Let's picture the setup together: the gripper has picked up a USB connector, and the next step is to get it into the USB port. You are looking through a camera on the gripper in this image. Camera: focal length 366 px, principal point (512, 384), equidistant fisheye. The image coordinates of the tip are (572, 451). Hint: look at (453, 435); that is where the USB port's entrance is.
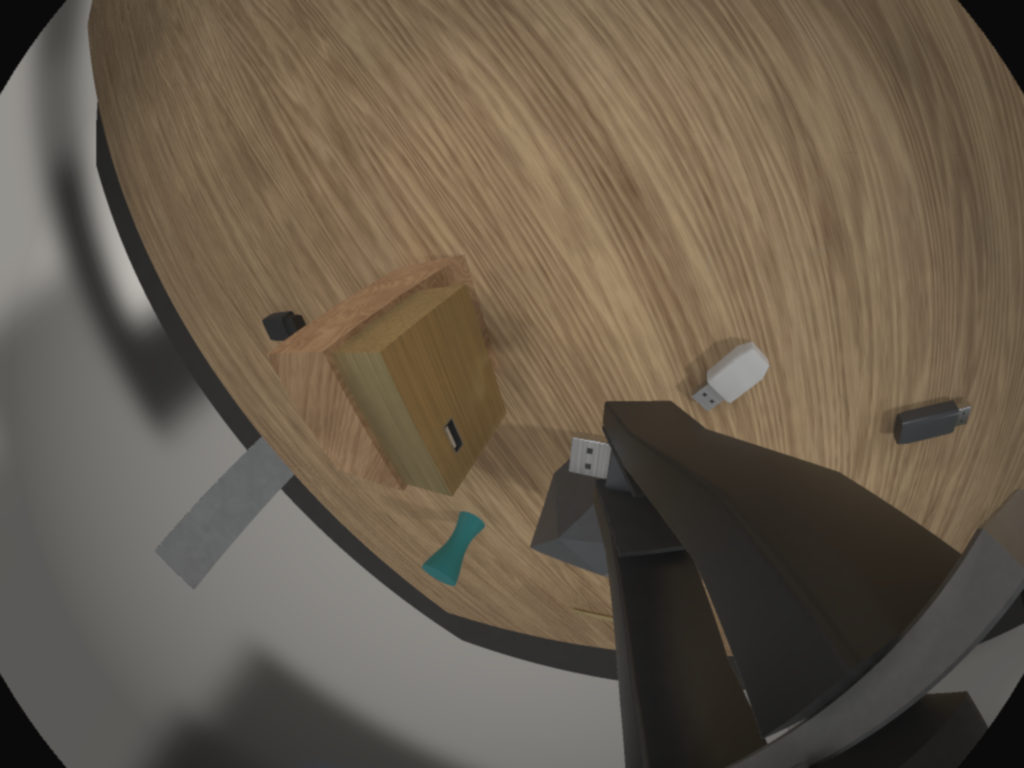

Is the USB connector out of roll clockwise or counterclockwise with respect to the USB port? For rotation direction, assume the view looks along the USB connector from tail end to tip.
Clockwise
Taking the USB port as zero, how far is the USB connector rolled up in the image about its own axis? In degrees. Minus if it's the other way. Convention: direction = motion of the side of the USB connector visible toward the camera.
17
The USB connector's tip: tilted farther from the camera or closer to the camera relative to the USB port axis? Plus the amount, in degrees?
6 degrees closer
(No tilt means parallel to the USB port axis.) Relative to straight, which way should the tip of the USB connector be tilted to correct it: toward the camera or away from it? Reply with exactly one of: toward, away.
away
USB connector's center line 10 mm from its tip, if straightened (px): (604, 454)
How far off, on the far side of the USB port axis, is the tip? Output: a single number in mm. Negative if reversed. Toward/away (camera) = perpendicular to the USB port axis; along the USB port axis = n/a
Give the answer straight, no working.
0
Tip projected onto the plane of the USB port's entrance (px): (453, 436)
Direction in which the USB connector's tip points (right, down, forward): [-0.91, -0.14, 0.39]
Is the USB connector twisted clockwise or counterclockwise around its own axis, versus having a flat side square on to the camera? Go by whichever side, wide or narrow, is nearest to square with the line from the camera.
Counterclockwise
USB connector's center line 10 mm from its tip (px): (604, 457)
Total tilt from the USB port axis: 7 degrees
